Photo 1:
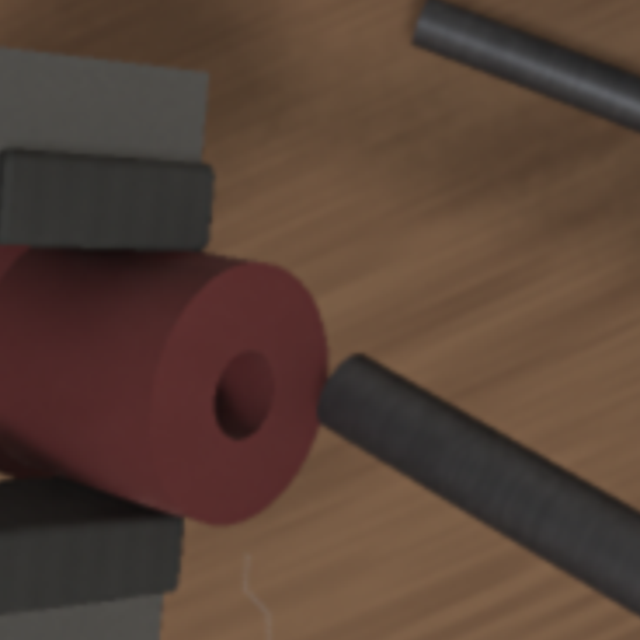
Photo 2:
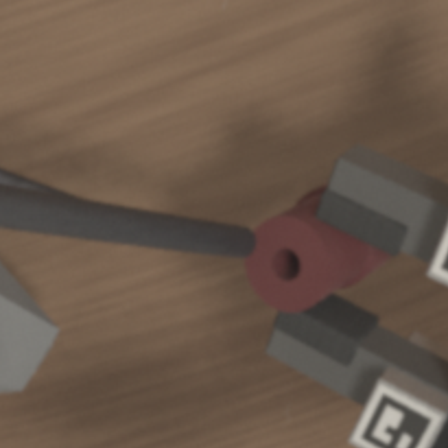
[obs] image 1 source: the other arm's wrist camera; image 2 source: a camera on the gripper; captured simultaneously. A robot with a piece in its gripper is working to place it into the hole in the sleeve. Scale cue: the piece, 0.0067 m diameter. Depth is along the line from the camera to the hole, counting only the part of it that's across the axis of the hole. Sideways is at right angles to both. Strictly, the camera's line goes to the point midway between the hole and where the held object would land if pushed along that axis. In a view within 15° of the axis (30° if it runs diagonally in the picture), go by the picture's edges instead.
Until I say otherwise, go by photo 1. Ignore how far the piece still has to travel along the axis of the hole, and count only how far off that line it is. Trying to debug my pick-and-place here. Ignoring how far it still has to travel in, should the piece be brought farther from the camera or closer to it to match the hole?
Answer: Closer

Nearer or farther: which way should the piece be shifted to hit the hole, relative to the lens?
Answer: Nearer

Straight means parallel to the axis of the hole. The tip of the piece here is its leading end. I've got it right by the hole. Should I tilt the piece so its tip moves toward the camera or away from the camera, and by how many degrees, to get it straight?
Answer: Tip away from the camera, 9°

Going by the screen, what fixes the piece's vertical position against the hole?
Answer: Bring it lower

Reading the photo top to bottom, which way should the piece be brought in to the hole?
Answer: Toward the bottom

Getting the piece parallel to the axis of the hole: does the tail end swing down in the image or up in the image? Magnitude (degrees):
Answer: up, 16°

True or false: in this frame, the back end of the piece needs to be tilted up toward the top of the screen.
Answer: True
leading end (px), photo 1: (343, 390)
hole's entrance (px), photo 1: (244, 395)
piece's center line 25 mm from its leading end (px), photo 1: (599, 540)
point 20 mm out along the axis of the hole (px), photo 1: (461, 446)
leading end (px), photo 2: (242, 242)
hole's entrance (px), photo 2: (286, 264)
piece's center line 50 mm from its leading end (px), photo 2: (106, 222)
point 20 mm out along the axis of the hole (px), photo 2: (237, 292)
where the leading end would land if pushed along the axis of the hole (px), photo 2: (245, 241)
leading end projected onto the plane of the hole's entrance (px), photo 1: (332, 387)

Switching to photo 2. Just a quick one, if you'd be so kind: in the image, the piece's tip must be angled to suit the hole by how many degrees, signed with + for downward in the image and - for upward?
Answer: -15°
